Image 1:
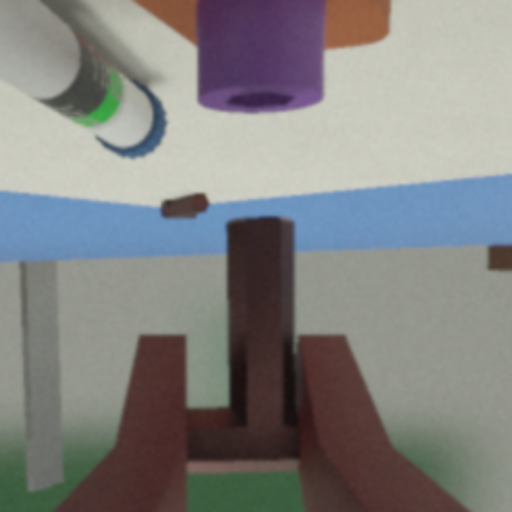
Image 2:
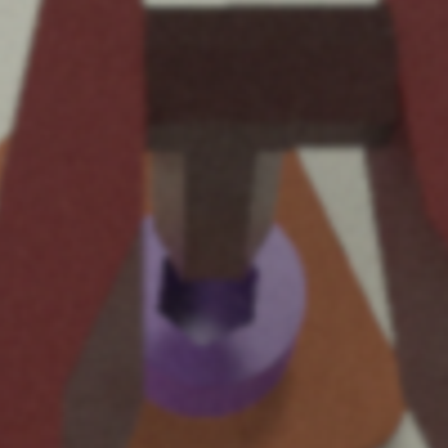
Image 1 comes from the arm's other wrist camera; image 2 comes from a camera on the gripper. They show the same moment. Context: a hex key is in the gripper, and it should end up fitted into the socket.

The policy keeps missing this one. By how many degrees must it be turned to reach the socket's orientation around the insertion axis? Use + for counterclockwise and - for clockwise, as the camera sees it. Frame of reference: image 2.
22°
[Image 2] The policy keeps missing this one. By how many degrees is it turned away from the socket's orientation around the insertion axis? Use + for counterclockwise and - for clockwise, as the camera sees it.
-22°
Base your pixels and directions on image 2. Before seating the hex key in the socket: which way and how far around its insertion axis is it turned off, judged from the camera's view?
clockwise 22°
